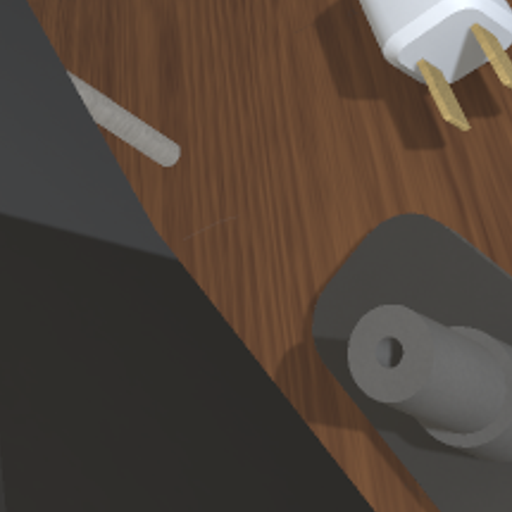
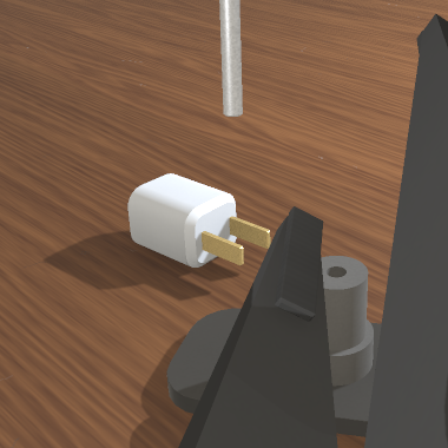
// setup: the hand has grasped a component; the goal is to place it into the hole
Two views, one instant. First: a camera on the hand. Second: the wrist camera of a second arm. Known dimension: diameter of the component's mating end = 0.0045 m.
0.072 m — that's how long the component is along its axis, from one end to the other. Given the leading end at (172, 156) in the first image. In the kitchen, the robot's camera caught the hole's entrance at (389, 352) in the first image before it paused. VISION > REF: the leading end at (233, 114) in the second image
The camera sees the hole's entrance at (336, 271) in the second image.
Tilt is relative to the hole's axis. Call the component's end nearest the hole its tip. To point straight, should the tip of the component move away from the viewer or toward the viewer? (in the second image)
away
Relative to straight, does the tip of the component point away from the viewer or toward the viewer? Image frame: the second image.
toward
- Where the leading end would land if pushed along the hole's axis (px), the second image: (239, 249)
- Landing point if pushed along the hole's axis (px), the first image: (318, 232)
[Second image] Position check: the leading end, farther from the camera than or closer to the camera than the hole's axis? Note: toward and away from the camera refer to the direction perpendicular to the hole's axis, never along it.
Farther
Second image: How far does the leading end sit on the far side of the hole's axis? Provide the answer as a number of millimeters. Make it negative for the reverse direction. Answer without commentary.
12.1
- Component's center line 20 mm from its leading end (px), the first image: (87, 100)
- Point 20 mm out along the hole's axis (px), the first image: (302, 312)
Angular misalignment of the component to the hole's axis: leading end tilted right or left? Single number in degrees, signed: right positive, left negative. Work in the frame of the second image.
-0.4
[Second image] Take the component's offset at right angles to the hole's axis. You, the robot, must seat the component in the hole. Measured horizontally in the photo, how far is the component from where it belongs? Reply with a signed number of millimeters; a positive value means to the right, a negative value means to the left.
-24.2 mm
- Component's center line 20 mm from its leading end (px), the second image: (230, 30)
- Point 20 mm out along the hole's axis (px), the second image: (337, 199)
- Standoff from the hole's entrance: 36.9 mm
